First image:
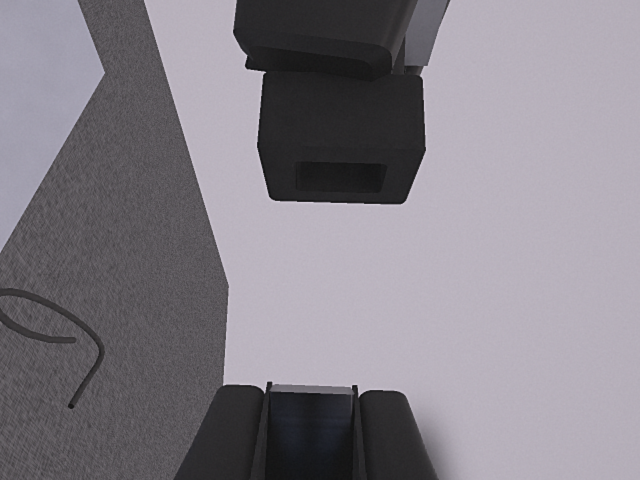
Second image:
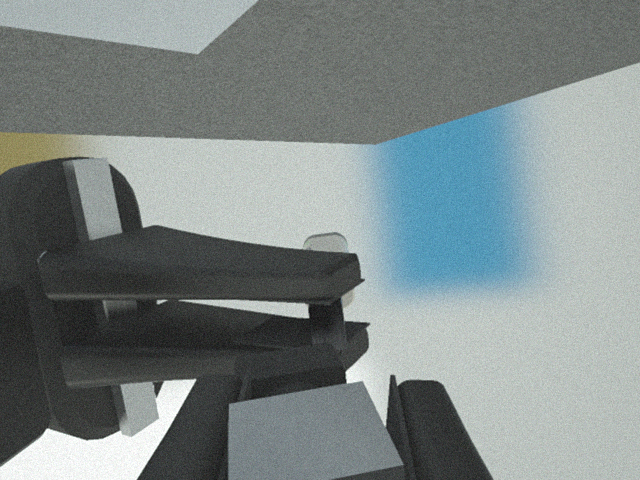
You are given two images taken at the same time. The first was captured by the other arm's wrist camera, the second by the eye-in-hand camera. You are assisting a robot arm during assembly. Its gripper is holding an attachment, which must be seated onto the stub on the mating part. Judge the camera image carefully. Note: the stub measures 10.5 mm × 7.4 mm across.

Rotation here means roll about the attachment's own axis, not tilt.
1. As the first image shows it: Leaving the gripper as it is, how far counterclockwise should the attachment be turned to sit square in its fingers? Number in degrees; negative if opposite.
+8
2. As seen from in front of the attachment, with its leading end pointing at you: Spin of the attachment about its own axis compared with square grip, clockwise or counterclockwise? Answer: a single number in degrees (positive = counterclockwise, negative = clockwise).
-8
